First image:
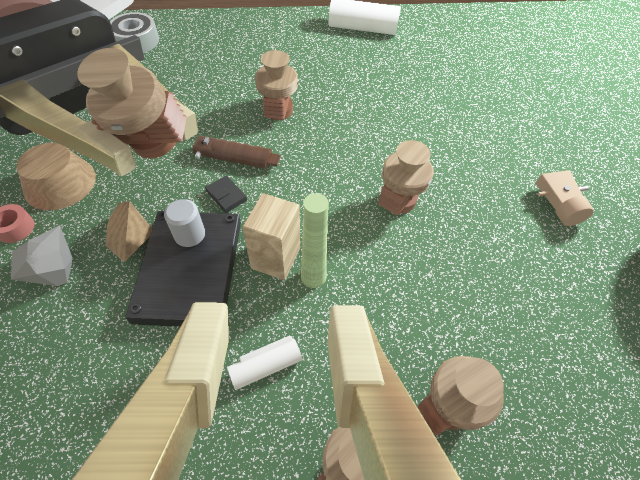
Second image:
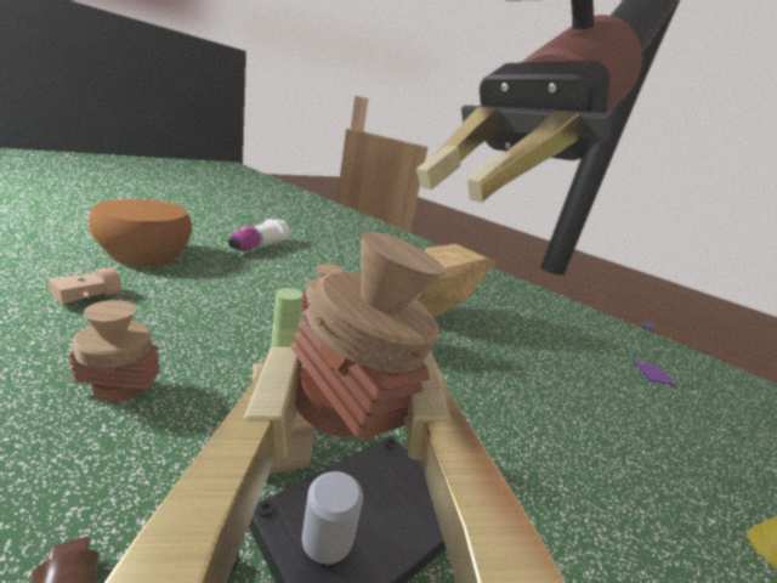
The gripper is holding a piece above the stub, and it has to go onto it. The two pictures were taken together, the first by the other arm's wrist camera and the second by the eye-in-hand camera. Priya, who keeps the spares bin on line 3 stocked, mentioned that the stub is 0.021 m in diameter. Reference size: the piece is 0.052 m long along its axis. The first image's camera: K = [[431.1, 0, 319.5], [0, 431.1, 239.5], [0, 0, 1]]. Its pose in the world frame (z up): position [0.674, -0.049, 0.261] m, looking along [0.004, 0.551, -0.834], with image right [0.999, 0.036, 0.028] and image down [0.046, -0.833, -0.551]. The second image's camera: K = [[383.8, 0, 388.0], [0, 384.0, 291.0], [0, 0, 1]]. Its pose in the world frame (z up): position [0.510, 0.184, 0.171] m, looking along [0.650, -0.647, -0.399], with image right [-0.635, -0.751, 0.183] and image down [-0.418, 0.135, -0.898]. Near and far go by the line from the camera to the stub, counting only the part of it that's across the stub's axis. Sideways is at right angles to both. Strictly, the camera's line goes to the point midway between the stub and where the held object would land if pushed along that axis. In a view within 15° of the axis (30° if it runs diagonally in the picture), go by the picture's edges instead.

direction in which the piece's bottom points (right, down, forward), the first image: [0.10, 0.40, 0.91]
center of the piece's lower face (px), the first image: (155, 139)
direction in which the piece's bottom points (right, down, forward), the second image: [-0.39, 0.85, 0.35]
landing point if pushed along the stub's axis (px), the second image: (317, 513)
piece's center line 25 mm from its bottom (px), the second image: (365, 337)
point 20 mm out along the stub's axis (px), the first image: (172, 189)

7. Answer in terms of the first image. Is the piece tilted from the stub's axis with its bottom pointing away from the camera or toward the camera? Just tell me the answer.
away
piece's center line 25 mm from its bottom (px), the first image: (133, 108)
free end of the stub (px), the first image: (180, 210)
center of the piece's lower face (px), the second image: (335, 403)
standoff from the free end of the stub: 50.0 mm

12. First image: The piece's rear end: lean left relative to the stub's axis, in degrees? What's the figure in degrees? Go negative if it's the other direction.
11

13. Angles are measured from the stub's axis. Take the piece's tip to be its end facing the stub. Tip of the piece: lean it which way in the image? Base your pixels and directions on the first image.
Left

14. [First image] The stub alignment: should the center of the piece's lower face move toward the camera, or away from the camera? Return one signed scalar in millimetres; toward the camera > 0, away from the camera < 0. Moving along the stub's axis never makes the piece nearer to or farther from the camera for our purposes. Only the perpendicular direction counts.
11.2

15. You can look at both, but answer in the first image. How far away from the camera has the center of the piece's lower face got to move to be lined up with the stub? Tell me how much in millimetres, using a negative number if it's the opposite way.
-11.2
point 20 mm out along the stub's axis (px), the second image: (343, 453)
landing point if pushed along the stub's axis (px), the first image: (177, 196)
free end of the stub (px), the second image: (336, 491)
